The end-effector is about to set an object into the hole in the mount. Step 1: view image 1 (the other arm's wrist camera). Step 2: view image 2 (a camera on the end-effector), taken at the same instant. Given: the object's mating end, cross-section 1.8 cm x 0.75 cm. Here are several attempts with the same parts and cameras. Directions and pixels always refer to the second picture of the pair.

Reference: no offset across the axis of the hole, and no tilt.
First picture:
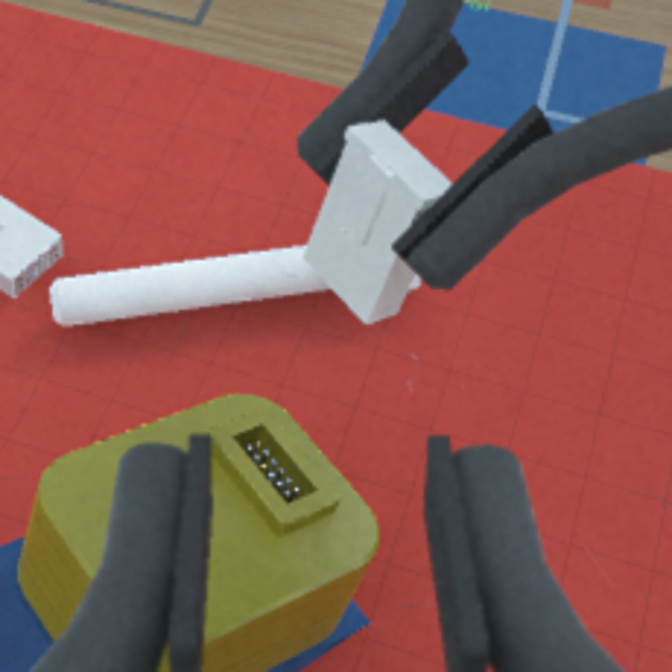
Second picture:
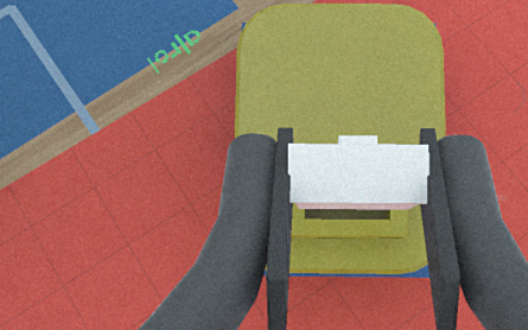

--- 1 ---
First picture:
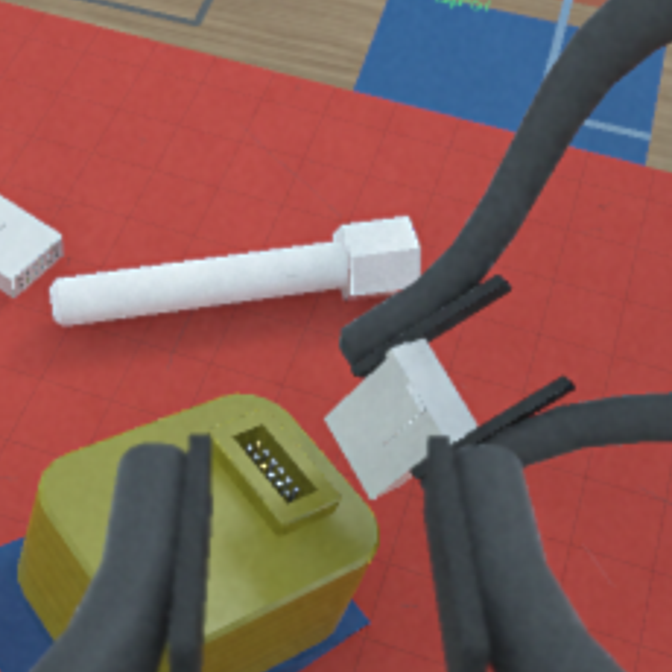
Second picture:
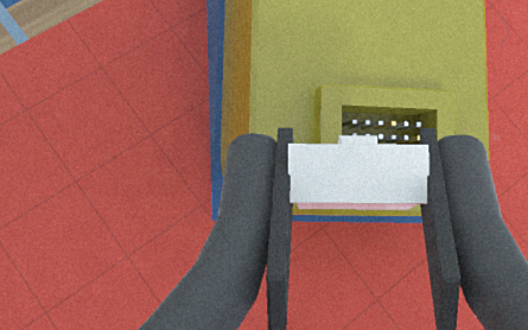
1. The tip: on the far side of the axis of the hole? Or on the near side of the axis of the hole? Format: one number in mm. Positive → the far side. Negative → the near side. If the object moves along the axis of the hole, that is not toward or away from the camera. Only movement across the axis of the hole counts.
-12.0
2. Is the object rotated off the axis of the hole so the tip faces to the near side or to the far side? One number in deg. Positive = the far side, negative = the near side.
17.0
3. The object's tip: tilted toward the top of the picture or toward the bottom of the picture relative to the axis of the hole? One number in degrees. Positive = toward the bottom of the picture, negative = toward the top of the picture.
4.8
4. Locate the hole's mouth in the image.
(390, 129)
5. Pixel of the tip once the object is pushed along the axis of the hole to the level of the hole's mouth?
(336, 187)
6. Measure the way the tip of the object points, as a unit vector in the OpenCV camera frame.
[0.03, 0.25, 0.97]
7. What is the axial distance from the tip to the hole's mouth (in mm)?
9.2

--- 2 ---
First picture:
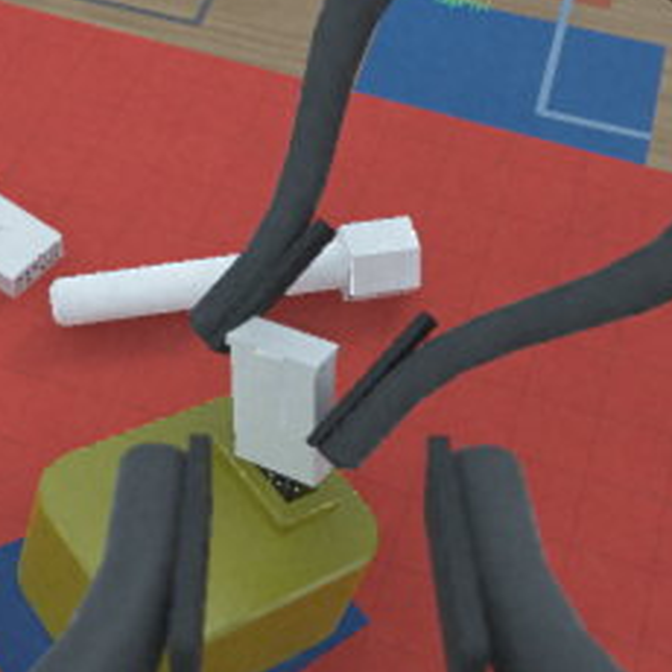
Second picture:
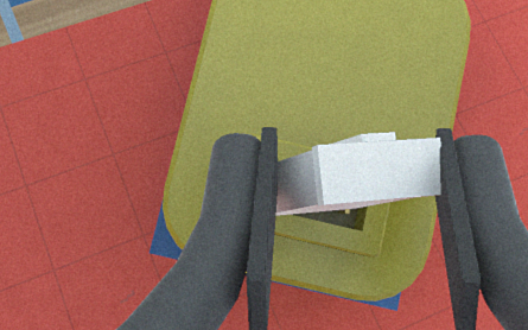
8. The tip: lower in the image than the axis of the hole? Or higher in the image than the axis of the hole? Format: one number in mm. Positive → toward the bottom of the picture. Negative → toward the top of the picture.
-0.8
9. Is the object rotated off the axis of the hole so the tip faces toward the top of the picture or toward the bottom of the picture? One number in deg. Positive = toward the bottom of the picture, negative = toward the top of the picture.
3.8
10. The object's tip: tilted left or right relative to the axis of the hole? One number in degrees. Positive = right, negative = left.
-18.5
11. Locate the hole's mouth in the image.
(314, 195)
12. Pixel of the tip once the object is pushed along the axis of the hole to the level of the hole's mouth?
(301, 190)
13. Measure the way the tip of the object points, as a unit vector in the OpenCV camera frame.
[-0.39, 0.27, 0.88]
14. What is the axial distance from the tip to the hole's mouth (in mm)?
3.1

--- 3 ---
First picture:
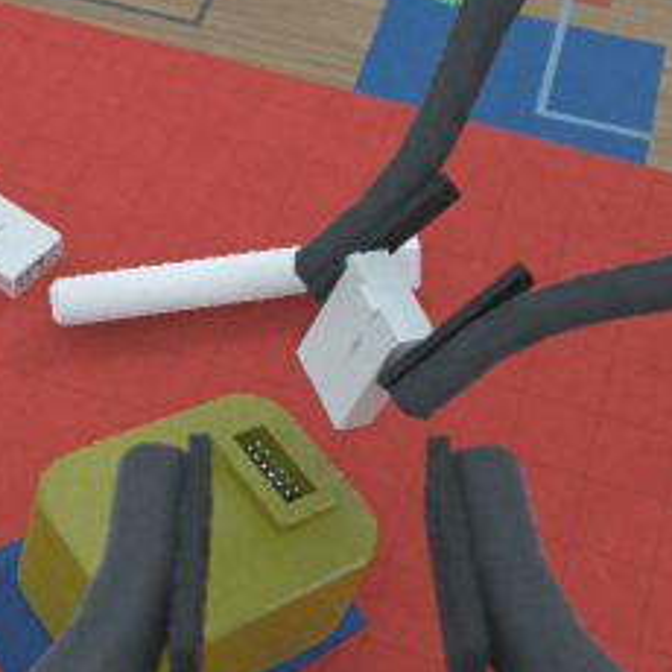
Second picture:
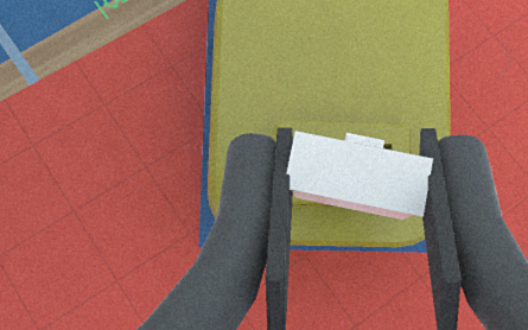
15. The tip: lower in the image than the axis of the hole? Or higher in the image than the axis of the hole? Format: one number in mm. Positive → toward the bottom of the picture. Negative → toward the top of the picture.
5.1
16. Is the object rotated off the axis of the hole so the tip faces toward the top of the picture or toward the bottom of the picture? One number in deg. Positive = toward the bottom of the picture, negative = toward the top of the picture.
1.1
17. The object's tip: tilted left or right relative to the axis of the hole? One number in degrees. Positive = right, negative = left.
8.1
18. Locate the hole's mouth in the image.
(344, 163)
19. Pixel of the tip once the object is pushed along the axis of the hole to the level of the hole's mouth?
(334, 191)
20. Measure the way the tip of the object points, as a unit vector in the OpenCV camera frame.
[0.03, 0.25, 0.97]
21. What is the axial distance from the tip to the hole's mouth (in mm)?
21.4
